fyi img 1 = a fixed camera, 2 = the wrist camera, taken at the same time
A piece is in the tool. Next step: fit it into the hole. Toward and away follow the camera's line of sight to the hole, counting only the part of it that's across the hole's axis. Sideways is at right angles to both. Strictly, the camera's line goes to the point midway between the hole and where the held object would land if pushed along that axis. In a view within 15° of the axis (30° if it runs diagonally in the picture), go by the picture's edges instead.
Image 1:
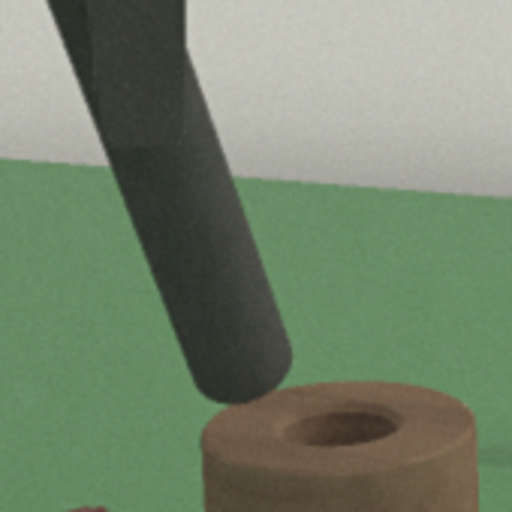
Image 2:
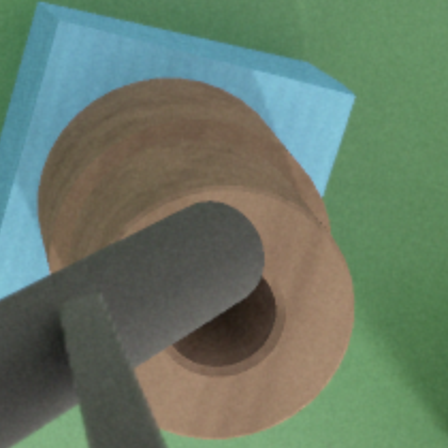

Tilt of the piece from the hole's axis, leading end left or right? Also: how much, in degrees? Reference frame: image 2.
28° right
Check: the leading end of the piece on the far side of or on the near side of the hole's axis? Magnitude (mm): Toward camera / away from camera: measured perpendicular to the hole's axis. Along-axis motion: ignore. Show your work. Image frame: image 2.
Image 2: leading end at (214, 253), hole at (220, 316)
Image 1: leading end at (242, 363), hole at (338, 423)
Let g be the gap along the axis, d the offset away from image 2's camera, and s the offset to the right in image 2
s ≈ 2.1 mm
In image 2 it looks -5.3 mm out along the axis: 0.39 g + 0.92 d - 0.02 s = -5.3
In image 1 it looks 6.1 mm out along the axis: 0.94 g + 0.07 d + 0.32 s = 6.1
Solving: g = 6.4 mm, d = -8.4 mm
So: 8.4 mm to the near side
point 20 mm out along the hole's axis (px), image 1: (329, 217)
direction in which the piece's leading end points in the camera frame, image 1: [0.14, 0.72, 0.68]
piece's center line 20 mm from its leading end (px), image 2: (112, 310)
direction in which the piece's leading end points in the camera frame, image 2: [0.54, -0.17, 0.82]
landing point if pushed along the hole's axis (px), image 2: (202, 231)
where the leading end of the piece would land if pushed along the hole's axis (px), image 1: (245, 428)
